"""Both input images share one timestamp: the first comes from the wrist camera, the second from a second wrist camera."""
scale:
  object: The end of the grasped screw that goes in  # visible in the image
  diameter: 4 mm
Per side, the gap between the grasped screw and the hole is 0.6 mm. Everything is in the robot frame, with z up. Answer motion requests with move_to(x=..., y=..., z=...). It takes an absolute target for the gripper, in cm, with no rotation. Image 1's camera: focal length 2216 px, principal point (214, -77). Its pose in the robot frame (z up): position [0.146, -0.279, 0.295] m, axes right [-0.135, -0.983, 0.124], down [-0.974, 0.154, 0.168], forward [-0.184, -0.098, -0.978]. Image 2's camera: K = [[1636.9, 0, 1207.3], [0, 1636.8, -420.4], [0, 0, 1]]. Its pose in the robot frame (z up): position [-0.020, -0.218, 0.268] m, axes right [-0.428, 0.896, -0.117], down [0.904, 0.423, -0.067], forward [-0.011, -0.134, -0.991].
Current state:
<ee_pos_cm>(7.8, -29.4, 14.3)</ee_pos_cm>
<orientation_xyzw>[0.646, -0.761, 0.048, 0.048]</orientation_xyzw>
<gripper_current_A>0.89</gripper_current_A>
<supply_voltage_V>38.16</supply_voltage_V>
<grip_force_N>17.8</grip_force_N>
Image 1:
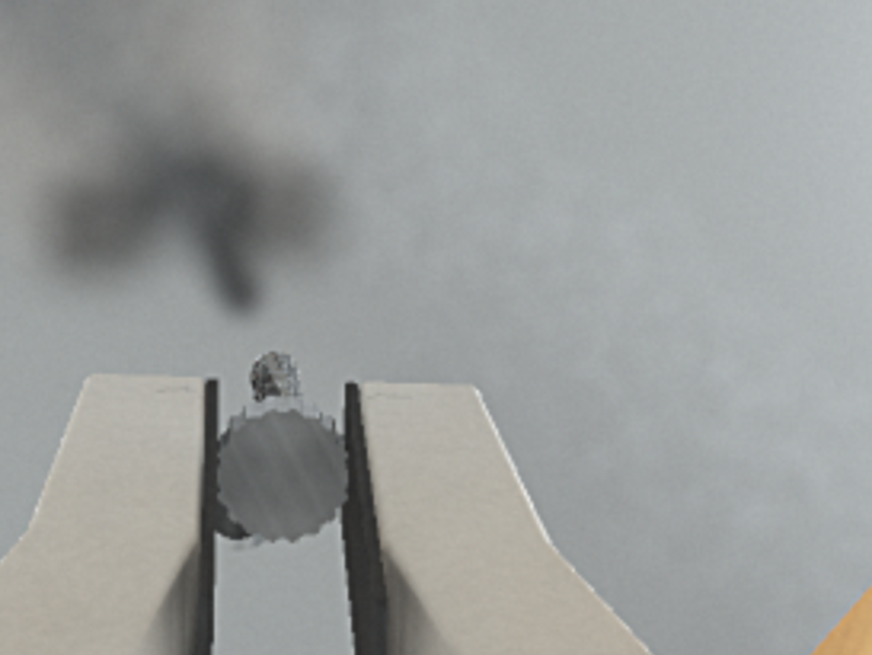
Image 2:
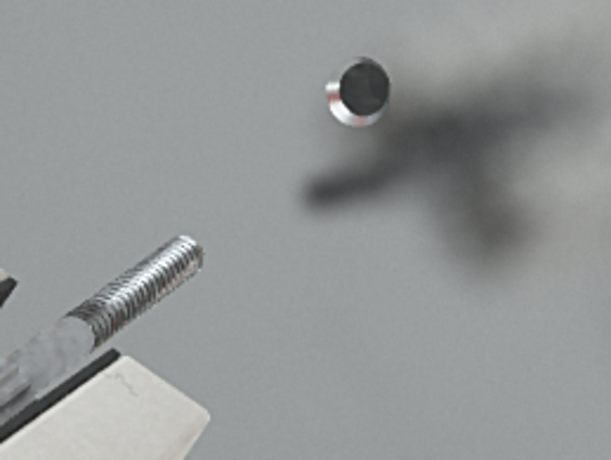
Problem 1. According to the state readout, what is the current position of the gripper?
(7.8, -29.4, 14.3)
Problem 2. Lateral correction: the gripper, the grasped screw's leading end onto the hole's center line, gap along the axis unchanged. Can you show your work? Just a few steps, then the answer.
Now at (7.8, -29.4, 14.3)
Move by (-1.6, 0.4, 0.0)
x: 7.8 - 1.6 = 6.2
y: -29.4 + 0.4 = -29.0
z: 14.3 + 0.0 = 14.3
=> move_to(x=6.2, y=-29.0, z=14.3)
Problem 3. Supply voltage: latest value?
38.16 V
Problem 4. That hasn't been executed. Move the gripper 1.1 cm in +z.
move_to(x=7.8, y=-29.4, z=15.4)
